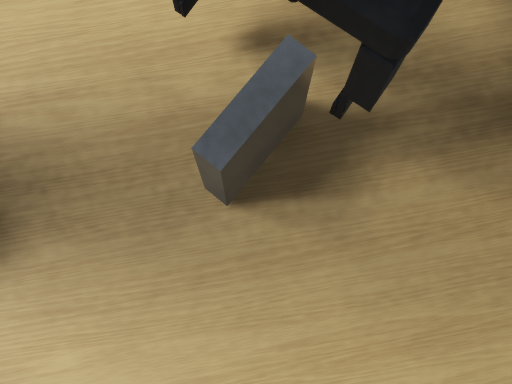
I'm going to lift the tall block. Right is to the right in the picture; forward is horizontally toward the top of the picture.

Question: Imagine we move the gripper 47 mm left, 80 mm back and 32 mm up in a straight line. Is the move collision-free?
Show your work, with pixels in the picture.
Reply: Path of the gripper's tip: (264, 53) to (157, 201)
Height above the table: 47 mm to 79 mm
Nothing is in the way.
Answer: Yes.
